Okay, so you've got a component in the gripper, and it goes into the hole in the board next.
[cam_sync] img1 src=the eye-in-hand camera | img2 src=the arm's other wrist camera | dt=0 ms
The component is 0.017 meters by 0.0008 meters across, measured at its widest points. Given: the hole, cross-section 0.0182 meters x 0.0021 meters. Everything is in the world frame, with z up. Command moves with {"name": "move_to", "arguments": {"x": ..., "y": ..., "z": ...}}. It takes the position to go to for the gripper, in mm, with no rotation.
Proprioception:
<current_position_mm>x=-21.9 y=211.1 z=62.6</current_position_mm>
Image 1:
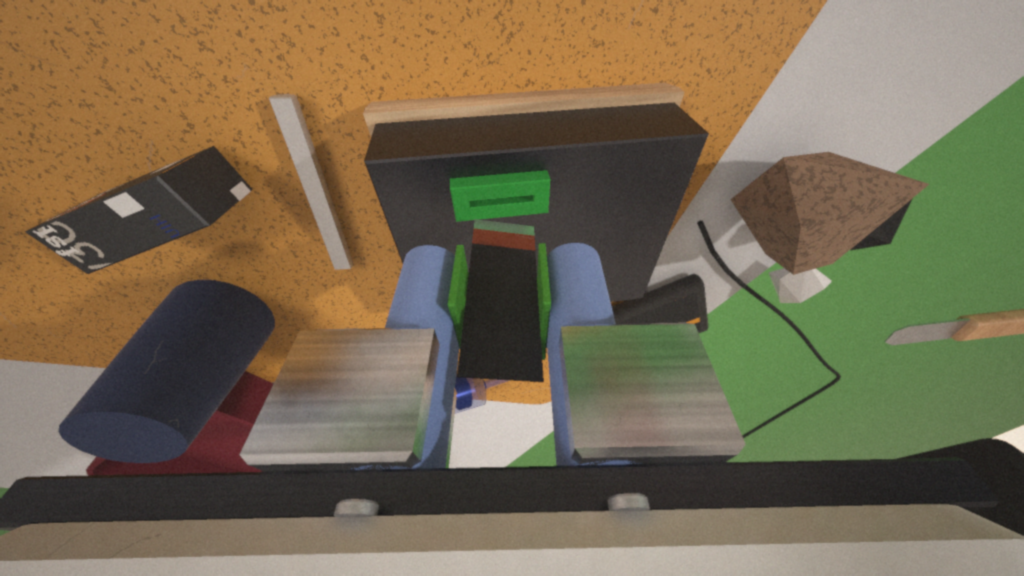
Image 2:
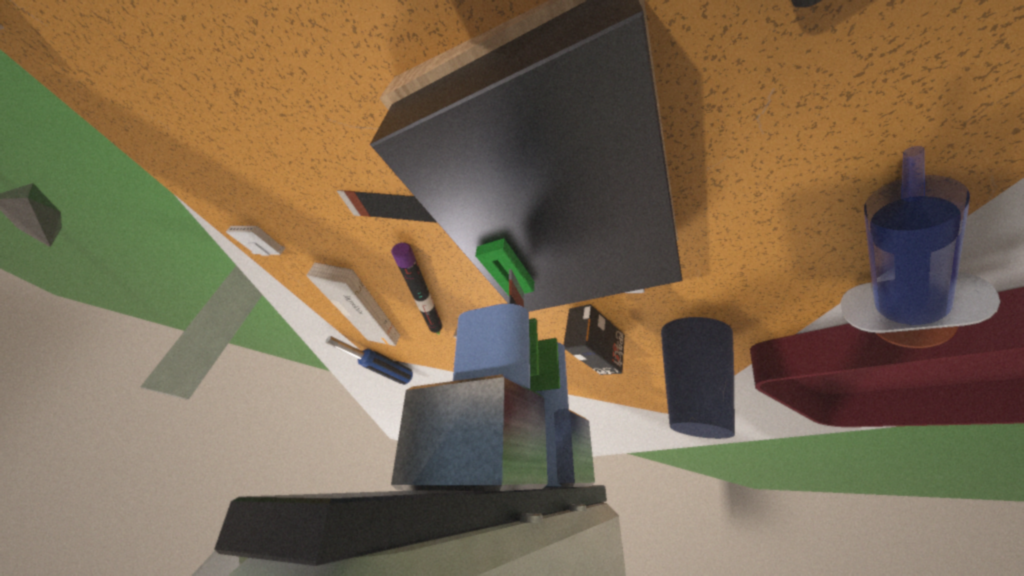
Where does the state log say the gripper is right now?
x=-21.9 y=211.1 z=62.6
